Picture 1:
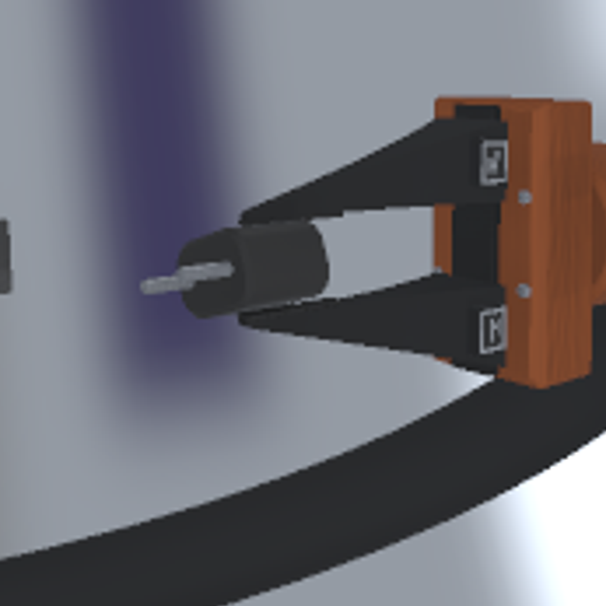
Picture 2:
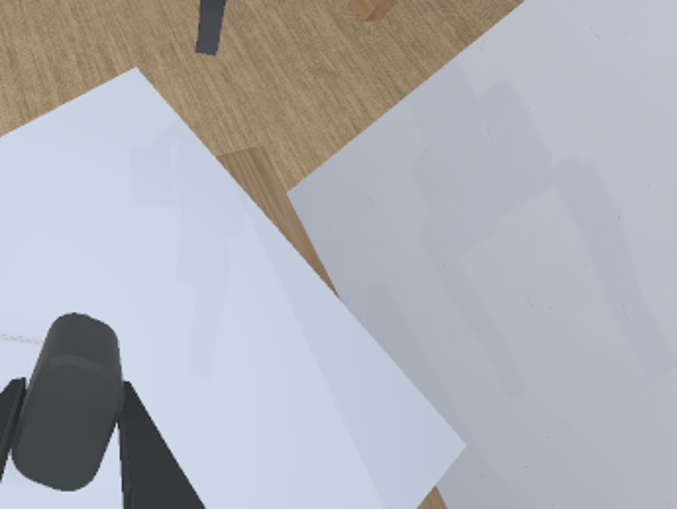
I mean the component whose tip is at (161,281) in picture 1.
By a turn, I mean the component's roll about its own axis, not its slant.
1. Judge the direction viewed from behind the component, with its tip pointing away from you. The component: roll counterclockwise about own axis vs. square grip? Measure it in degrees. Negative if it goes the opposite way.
-20.2
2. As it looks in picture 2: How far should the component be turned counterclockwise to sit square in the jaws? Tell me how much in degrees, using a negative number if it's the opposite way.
+20.2
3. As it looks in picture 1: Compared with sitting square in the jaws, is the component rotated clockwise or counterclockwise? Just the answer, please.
Counterclockwise
